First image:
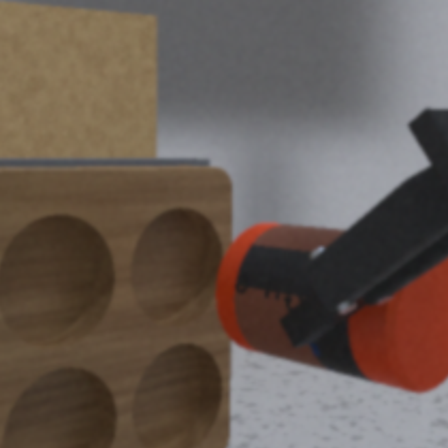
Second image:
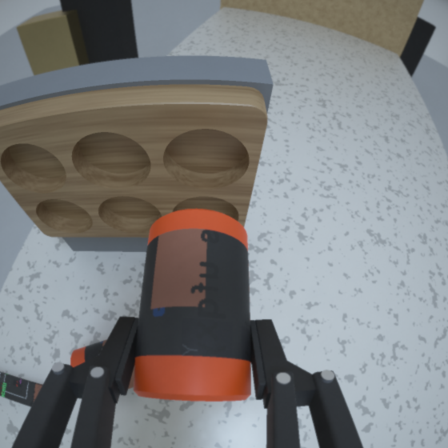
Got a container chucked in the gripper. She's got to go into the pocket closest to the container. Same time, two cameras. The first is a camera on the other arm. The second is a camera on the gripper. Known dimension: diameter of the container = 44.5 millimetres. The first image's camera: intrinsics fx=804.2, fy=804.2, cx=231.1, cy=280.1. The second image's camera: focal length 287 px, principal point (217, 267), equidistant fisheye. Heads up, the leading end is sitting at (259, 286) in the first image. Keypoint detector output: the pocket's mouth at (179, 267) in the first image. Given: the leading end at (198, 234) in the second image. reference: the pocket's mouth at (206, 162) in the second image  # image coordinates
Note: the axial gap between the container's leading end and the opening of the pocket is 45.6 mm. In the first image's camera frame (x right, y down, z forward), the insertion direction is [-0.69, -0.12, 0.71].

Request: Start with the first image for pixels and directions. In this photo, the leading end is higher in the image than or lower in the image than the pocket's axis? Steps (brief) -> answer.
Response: Leading end at (259, 286), pocket at (179, 267)
Gap along the axis ≈ 45.6 mm
Pushed straight in, it lands at (175, 271)
Its miss has a component of 4.4 px toward the bottom of the picture
Scale that way ≈ 2.58 px/mm
Offset = 4.4 / 2.58 = 1.7 mm
Final answer: lower
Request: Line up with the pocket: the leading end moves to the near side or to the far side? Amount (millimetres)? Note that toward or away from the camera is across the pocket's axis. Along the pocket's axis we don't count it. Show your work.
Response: The first image: leading end at (259, 286), pocket at (179, 267)
The second image: leading end at (198, 234), pocket at (206, 162)
Let g be the gap along the axis, d the offset away from the first image's camera, and s the offset downward in the first image
s ≈ 1.7 mm
In the first image it looks 28.3 mm out along the axis: 0.65 g + 0.76 d = 28.3
In the second image it looks -2.1 mm across the axis (right is positive): 0.98 d - 0.21 s = -2.1
Solving: g = 45.6 mm, d = -1.8 mm
Final answer: 1.8 mm to the far side
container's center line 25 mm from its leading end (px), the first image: (314, 296)
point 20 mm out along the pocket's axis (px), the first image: (214, 273)
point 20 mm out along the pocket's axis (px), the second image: (204, 190)
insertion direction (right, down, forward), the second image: [0.01, -0.91, 0.41]
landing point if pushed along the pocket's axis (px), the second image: (202, 163)
